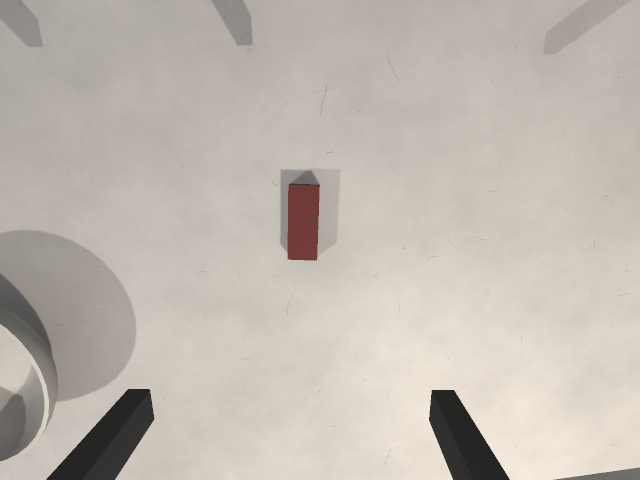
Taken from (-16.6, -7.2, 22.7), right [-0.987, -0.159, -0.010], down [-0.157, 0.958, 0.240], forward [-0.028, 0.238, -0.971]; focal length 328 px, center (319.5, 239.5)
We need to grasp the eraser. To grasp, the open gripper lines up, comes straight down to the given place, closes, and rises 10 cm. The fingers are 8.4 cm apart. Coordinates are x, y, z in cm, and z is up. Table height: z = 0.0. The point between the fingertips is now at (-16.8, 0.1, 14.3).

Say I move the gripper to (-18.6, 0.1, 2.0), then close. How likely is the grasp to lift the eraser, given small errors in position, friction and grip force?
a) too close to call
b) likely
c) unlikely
c
